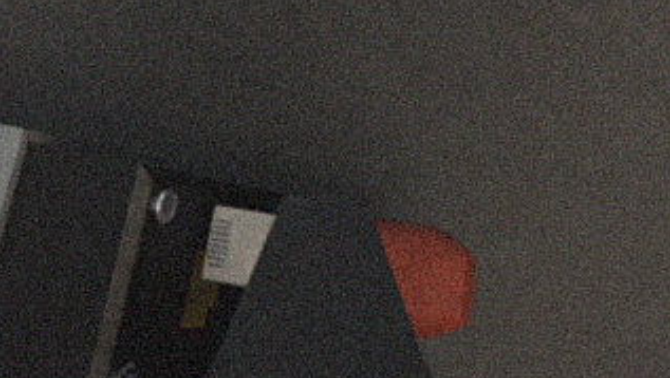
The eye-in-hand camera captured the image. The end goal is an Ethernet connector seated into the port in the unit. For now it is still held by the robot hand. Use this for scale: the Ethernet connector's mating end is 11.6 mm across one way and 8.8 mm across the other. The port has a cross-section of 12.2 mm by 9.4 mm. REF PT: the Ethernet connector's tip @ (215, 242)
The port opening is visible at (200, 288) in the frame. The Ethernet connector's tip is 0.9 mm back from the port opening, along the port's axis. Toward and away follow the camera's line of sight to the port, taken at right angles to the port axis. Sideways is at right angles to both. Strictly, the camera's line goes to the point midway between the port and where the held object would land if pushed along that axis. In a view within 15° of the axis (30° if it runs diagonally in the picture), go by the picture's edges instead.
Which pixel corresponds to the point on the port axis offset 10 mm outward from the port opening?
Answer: (248, 301)
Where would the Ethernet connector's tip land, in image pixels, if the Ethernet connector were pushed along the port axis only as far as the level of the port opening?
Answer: (211, 241)
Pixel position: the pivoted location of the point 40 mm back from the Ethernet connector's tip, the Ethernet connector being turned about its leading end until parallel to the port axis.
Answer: (426, 291)
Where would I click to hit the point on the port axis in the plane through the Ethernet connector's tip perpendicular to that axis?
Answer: (204, 289)
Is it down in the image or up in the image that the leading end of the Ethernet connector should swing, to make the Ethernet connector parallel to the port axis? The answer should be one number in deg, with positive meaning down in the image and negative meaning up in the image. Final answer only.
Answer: -2.6
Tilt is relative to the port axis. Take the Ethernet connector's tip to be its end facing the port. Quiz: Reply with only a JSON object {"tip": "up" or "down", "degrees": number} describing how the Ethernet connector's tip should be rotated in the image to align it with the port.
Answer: {"tip": "up", "degrees": 2.6}
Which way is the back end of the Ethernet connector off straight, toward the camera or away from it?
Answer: Away from the camera, by 7.2°.
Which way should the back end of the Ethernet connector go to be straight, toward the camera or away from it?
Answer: Toward the camera, by 7.2°.
